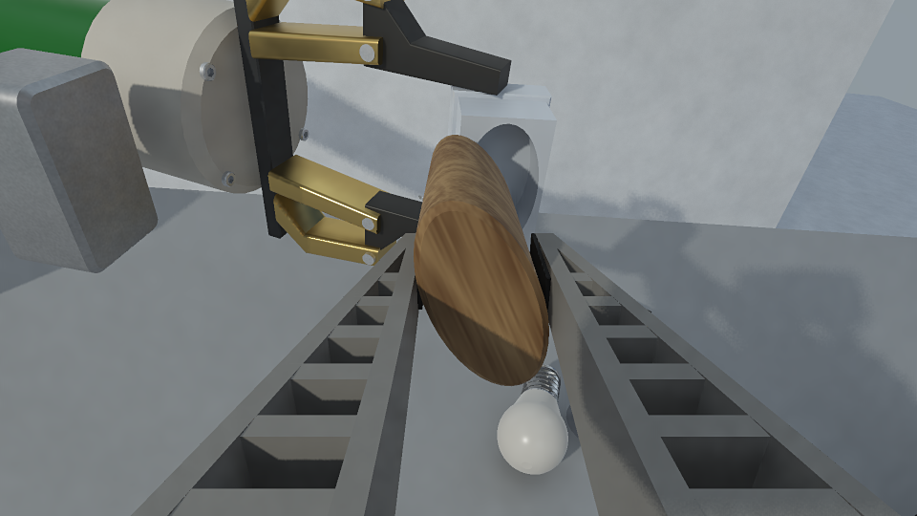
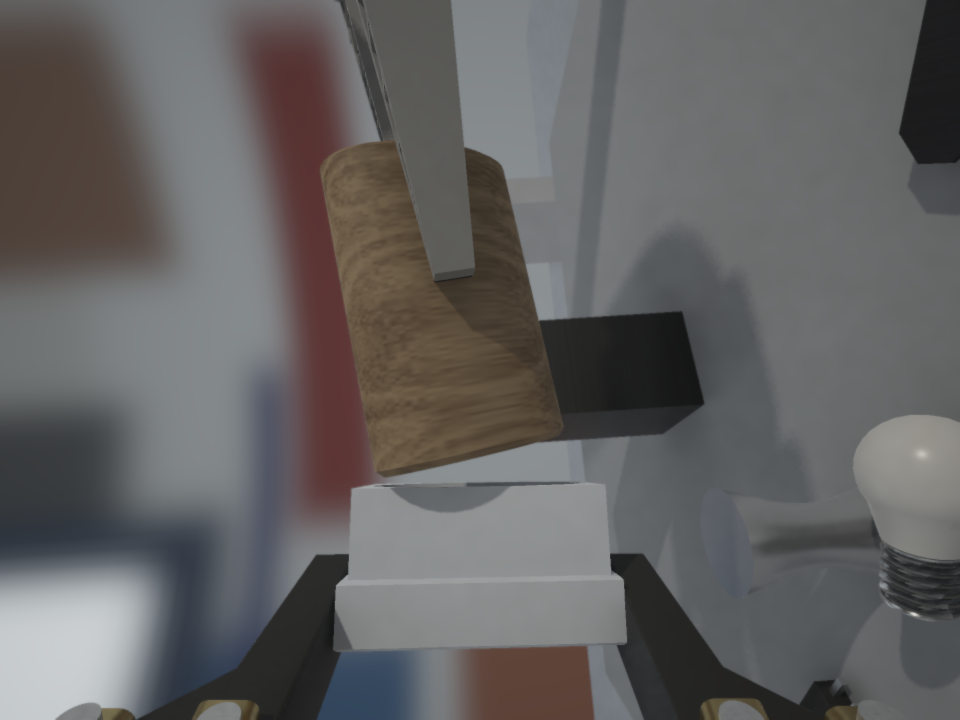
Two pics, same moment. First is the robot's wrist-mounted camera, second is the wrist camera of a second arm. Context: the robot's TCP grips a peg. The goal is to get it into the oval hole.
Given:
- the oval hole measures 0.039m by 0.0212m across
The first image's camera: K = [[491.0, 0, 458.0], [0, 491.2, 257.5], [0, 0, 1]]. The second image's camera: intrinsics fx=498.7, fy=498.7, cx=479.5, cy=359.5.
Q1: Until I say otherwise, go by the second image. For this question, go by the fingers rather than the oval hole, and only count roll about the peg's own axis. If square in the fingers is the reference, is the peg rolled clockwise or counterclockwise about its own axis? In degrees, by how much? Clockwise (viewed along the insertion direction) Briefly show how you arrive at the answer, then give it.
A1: Across its leading end, its midline runs from [386, 477] to [553, 435]
Square in the fingers, that would run from [382, 475] to [568, 434]
So it's rolled about 22° counterclockwise
=> 22° counterclockwise
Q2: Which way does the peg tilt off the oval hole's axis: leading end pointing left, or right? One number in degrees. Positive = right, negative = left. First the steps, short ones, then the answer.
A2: Leading end at [477, 454]
30 mm back along its center line: [444, 292]
If it were straight, that would be at [475, 293]
The difference has a component of 31.4 px left
At about 5.35 px/mm, that's 31.4 / 5.35 = 5.9 mm
Its rear end leans asin(5.9 / 30) = 11° that way, so its leading end points right
=> 11
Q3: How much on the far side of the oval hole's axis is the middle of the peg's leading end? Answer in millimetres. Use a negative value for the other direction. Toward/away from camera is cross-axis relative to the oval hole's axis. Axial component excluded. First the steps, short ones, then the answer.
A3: The second image: leading end at [477, 454], oval hole at [477, 484]
The first image: leading end at [474, 200], oval hole at [499, 192]
Let g be the gap along the axis, d the offset away from the second image's camera, and s the offset to the right in the second image
s ≈ 0.1 mm
In the second image it looks 5.1 mm out along the axis: 1.0 g + 0.03 d = 5.1
In the first image it looks -7.0 mm across the axis (right is positive): 0.93 d - 0.36 s = -7.0
Solving: g = 5.3 mm, d = -7.5 mm
=> -7.5
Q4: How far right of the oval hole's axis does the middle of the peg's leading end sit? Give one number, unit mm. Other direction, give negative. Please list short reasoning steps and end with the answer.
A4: Leading end at [477, 454], oval hole at [477, 484]
Gap along the axis ≈ 5.4 mm
Pushed straight in, it lands at [478, 485]
Its miss has a component of 0.5 px right
Scale that way ≈ 5.5 px/mm
Offset = 0.5 / 5.5 = 0.1 mm
=> 0.1
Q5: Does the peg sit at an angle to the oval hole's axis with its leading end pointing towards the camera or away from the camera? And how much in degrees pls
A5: 4° away
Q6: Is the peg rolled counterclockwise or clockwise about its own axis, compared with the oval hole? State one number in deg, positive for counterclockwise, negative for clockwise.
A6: 27
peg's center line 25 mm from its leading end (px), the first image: [477, 235]
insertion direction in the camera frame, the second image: [0.01, 0.98, -0.21]
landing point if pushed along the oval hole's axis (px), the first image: [472, 190]
